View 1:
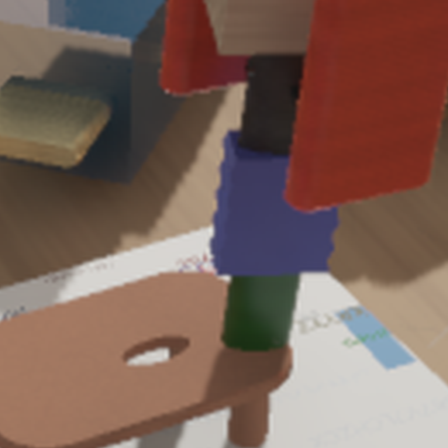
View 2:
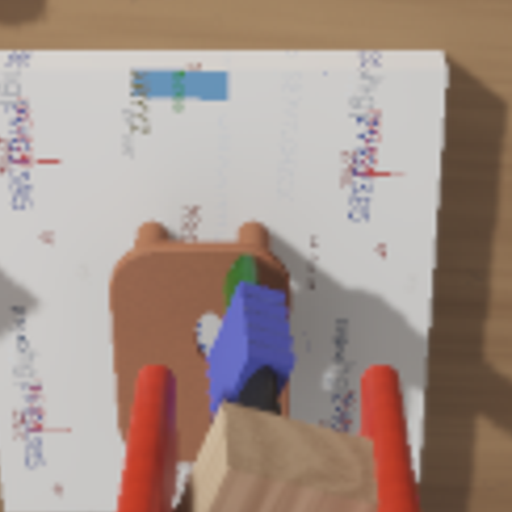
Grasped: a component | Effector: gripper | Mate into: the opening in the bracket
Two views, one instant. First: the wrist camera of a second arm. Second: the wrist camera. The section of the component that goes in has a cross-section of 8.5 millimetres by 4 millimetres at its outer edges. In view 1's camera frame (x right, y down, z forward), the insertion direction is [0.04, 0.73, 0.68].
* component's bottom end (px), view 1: x=255, y=341
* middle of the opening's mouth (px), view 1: x=156, y=350
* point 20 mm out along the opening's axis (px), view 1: x=161, y=208
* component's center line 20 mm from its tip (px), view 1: x=277, y=205
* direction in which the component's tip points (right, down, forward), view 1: [-0.02, 0.69, 0.72]
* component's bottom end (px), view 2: x=239, y=276
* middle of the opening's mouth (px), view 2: x=210, y=338
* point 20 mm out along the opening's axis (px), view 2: x=205, y=429
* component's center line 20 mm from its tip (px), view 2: x=249, y=359
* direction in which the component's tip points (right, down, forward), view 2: [-0.08, -0.44, 0.89]
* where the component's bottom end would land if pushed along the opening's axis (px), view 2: x=239, y=274
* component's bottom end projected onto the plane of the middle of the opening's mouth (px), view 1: x=254, y=344

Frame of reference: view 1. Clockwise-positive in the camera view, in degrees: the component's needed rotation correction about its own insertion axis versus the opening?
-21°

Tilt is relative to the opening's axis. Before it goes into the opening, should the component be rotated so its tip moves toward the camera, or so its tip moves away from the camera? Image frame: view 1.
It should be rotated so its tip moves toward the camera.

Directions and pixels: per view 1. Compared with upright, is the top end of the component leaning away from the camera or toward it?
toward

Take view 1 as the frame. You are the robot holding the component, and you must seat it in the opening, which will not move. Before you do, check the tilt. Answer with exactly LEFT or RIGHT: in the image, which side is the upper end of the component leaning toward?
RIGHT

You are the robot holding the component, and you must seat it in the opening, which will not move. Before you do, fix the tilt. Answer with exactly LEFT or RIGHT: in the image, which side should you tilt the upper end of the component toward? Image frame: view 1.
LEFT

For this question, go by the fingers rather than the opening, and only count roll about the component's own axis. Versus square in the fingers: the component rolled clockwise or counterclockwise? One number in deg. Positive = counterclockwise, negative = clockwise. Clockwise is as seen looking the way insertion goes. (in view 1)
-21

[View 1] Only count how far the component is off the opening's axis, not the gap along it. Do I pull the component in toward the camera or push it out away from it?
Pull it in toward the camera, 2 mm.

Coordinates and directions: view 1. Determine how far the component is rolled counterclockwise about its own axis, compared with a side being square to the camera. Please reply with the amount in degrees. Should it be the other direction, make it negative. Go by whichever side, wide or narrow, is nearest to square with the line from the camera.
15
